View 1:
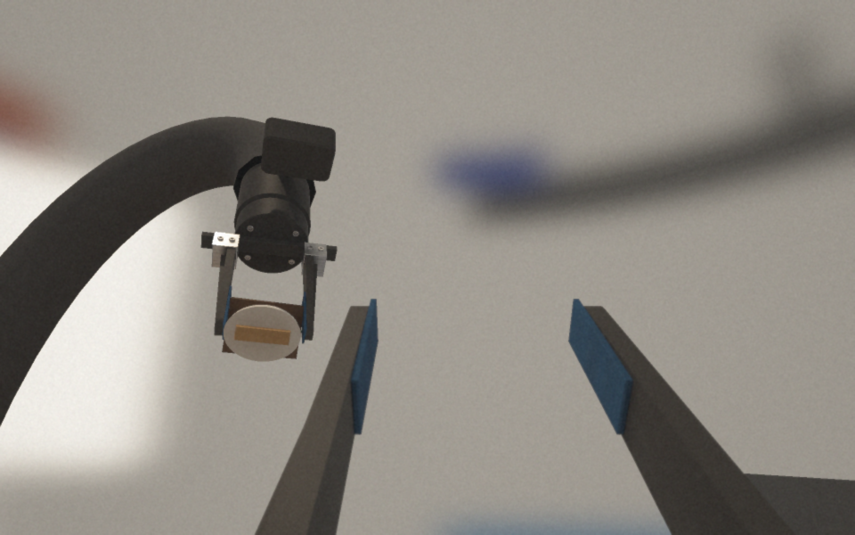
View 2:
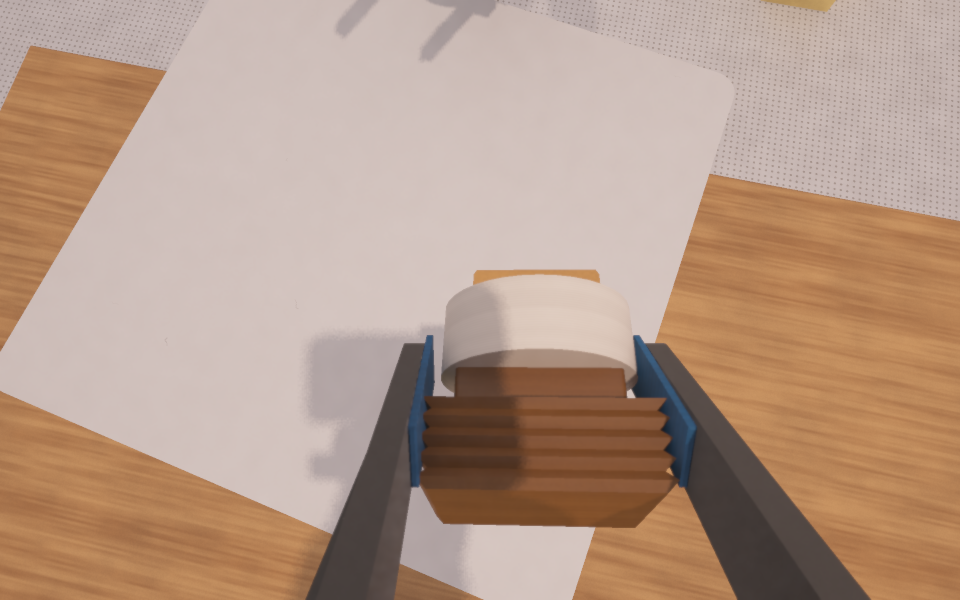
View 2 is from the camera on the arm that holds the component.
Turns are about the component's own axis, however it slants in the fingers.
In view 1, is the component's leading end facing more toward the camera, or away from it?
toward
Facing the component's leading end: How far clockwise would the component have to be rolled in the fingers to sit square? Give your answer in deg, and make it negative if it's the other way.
-3
